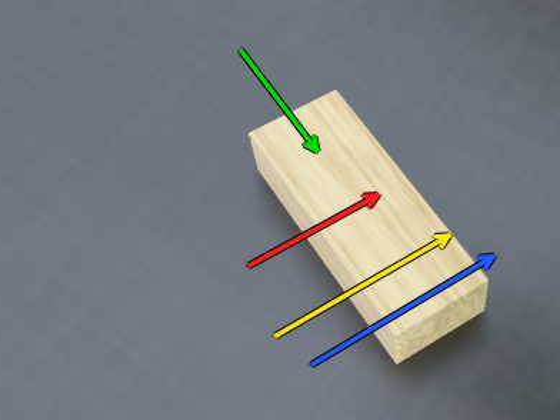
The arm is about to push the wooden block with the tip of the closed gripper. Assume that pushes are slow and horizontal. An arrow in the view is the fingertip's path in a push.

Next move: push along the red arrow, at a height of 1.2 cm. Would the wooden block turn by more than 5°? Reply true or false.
true
